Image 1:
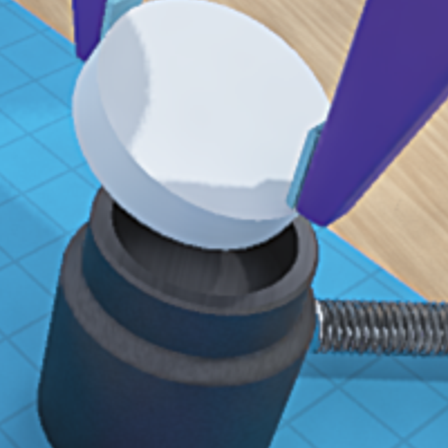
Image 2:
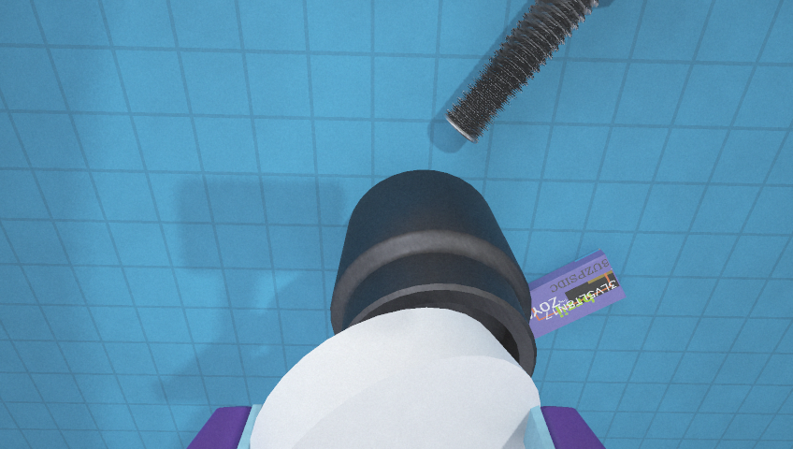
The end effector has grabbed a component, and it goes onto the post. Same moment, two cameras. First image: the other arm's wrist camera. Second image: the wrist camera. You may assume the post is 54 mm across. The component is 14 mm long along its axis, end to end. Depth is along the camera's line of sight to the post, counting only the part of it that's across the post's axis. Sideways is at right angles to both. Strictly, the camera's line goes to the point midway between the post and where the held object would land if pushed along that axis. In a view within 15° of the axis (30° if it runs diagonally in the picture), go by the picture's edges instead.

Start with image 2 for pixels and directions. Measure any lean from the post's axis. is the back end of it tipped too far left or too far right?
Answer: right

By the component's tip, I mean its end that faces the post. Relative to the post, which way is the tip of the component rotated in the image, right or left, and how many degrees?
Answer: Left, 22 degrees

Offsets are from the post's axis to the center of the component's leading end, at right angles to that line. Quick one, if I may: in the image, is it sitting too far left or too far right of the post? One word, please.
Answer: left

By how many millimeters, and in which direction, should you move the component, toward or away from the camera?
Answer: 4 mm away from the camera

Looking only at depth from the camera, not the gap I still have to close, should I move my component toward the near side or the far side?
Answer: Toward the far side.
